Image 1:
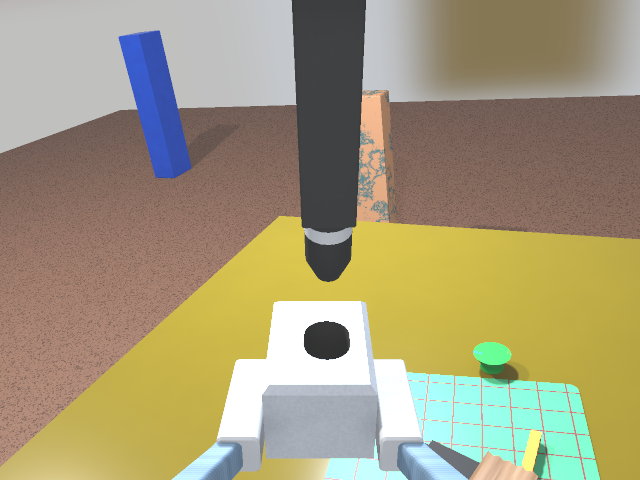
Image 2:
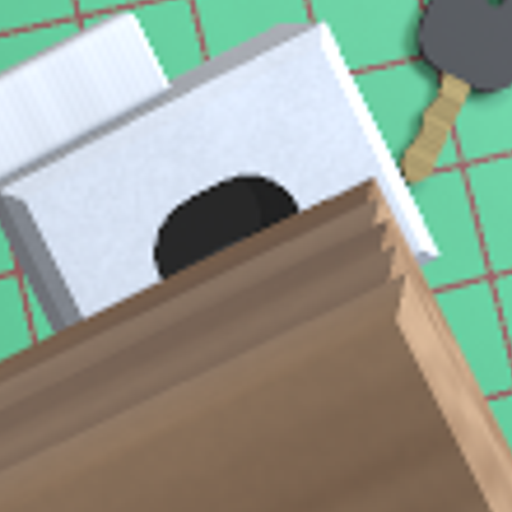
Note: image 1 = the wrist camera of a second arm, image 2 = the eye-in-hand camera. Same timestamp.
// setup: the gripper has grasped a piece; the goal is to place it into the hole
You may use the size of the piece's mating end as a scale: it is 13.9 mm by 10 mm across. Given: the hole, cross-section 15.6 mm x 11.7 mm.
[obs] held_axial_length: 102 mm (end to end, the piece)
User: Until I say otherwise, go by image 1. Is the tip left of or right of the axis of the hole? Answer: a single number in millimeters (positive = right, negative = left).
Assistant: 0.2

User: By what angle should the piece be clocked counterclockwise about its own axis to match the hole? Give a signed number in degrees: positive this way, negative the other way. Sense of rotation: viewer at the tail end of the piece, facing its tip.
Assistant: 0

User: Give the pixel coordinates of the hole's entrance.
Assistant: [326, 339]

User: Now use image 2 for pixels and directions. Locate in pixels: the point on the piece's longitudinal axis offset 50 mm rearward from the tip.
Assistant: [231, 428]

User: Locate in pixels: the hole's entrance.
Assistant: [230, 243]

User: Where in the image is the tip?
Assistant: [236, 290]

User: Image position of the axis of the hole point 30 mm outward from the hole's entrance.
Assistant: [299, 269]

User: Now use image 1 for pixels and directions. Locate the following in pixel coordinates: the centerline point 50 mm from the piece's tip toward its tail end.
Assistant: [327, 53]

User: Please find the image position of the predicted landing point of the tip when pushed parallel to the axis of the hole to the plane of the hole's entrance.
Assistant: [327, 352]

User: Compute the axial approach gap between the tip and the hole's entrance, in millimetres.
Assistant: 23.9 mm

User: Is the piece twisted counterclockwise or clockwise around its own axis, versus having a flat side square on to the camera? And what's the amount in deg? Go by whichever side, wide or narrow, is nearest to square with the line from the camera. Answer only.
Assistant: Counterclockwise, 1°

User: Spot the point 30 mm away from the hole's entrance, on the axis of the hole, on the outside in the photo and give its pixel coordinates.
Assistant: [327, 235]

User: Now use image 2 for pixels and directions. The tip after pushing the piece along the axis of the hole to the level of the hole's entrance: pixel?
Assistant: [186, 267]

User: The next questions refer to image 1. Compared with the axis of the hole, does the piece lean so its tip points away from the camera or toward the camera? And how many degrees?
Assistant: Away, 13°

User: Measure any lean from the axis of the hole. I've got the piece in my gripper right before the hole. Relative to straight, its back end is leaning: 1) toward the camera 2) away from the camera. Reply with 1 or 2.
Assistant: 1

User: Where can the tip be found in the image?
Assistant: [328, 269]

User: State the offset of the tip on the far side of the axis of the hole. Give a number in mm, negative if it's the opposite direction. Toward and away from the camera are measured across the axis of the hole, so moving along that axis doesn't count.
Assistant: -5.0

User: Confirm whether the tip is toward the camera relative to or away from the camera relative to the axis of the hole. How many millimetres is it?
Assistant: Toward, 5.0 mm

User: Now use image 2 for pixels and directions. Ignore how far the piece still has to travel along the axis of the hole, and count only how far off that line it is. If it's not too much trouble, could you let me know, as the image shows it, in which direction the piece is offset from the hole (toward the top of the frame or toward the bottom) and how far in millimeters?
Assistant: Toward the bottom of the frame, 2.3 mm

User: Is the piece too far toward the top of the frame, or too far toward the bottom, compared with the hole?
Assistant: Too far toward the bottom
